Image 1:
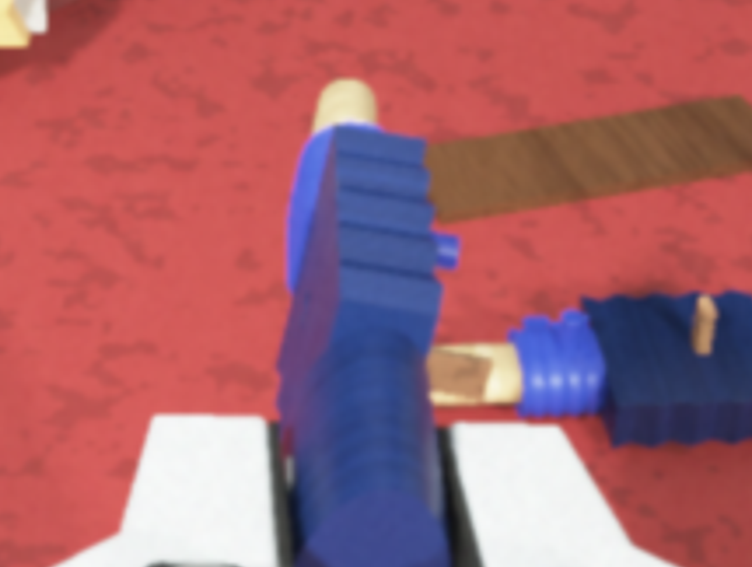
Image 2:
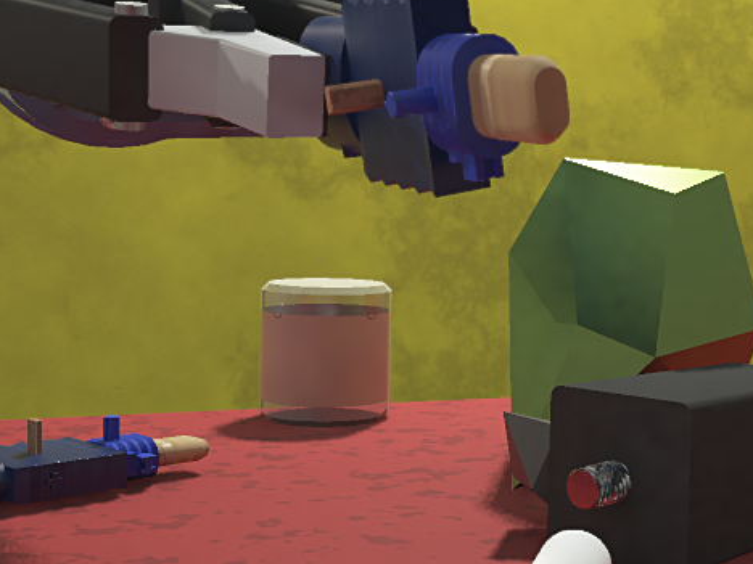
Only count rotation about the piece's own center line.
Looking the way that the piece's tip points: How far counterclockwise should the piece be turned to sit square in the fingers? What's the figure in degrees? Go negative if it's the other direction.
8

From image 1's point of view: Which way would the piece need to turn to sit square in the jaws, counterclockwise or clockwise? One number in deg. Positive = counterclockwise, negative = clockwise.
8

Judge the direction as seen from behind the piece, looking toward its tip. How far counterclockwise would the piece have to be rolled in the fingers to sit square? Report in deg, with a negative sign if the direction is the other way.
8
